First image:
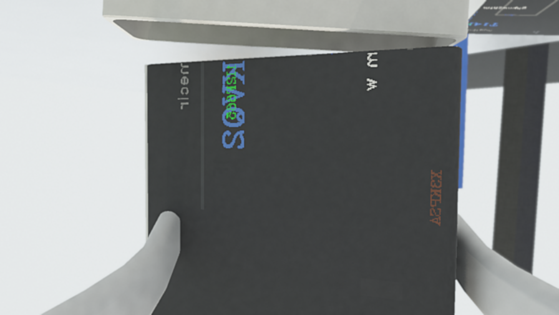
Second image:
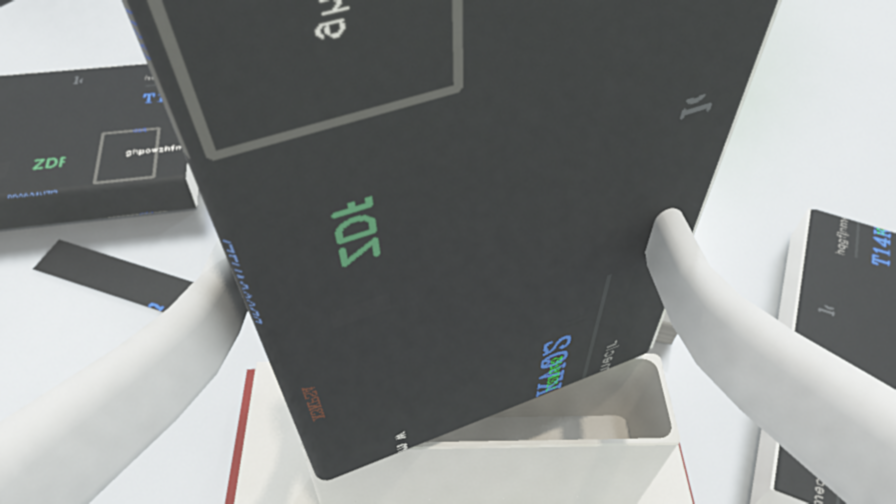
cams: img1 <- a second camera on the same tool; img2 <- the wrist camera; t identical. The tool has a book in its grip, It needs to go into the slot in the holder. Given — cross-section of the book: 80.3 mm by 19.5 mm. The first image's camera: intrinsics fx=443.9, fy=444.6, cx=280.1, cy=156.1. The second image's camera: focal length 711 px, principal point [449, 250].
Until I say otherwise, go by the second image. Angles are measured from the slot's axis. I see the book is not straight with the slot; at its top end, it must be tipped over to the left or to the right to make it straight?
It must be tipped to the right.

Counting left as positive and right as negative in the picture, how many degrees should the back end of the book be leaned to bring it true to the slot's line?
-3°

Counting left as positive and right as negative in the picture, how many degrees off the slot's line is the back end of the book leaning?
3°

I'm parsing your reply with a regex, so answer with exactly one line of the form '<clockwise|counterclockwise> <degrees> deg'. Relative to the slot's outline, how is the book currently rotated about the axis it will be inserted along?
counterclockwise 21 deg

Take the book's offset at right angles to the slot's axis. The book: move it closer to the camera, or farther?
Closer

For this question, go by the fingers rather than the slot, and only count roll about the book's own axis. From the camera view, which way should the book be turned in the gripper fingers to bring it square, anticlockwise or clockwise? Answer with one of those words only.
clockwise

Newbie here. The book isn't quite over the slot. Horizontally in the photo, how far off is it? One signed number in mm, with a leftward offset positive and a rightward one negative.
+3.3 mm
